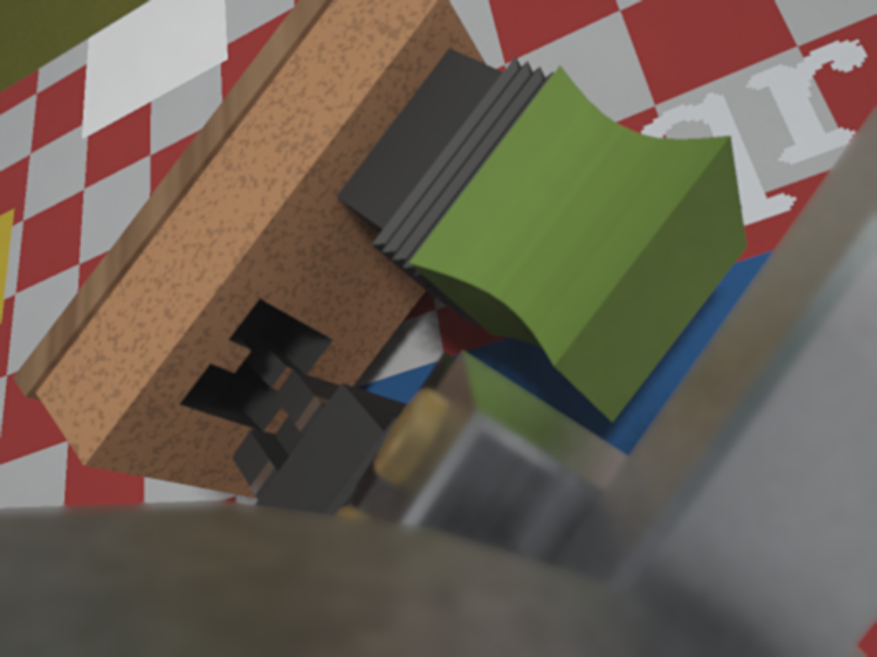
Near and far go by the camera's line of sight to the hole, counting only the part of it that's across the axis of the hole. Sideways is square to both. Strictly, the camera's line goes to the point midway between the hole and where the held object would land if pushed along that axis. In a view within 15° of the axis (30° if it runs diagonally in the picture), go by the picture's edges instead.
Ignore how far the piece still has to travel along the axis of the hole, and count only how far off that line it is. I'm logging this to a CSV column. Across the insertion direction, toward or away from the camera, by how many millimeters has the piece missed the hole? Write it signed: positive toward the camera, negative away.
-8
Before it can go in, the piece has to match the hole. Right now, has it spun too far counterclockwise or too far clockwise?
counterclockwise
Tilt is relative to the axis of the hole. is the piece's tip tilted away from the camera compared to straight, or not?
yes
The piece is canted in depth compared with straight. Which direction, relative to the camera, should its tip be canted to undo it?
Toward the camera
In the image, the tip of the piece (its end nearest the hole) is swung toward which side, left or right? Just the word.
right
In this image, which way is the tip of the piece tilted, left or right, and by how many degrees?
Right, 5 degrees
